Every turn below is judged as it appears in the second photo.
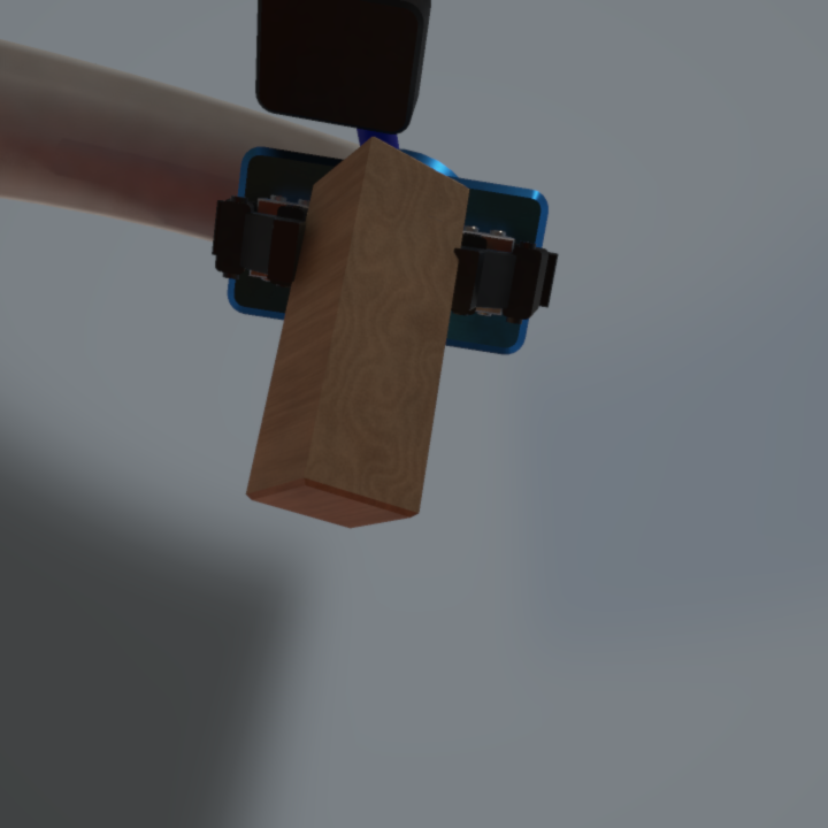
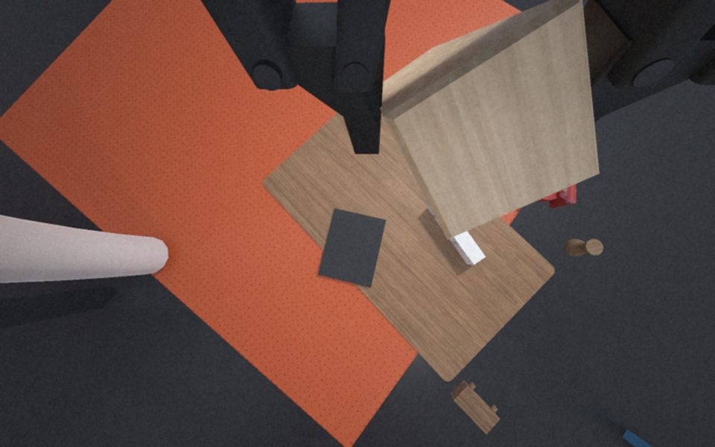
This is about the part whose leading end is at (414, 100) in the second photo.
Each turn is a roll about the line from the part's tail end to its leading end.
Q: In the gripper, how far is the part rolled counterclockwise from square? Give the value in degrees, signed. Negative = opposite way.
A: +31
